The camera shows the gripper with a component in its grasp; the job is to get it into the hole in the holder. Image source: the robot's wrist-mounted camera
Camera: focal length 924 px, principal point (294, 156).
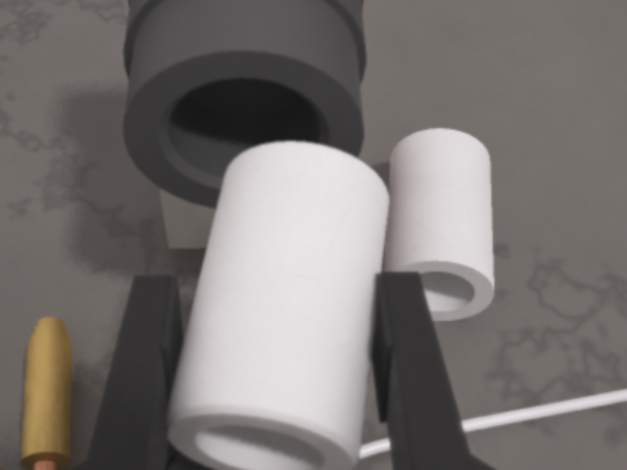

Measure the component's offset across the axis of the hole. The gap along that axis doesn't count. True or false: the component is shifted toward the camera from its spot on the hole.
True
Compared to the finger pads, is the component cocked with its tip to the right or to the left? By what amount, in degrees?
Right, 10°
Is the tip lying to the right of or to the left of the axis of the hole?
Right
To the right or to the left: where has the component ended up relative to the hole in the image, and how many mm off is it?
To the right, 12 mm
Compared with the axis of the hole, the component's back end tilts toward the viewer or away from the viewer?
Away
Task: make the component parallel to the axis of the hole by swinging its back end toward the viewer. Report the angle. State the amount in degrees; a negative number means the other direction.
4
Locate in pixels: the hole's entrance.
(244, 138)
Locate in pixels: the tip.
(306, 193)
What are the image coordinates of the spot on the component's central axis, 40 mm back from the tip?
(268, 401)
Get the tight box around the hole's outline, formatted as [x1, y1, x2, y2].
[167, 85, 320, 186]
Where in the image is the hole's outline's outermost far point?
(246, 186)
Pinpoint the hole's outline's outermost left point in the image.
(167, 139)
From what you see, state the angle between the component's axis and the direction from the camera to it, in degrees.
56°
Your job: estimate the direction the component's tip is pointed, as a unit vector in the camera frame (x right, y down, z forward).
[0.15, -0.79, 0.59]
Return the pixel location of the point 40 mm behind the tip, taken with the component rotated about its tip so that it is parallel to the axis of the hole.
(313, 397)
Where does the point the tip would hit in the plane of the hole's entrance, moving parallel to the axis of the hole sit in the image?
(303, 116)
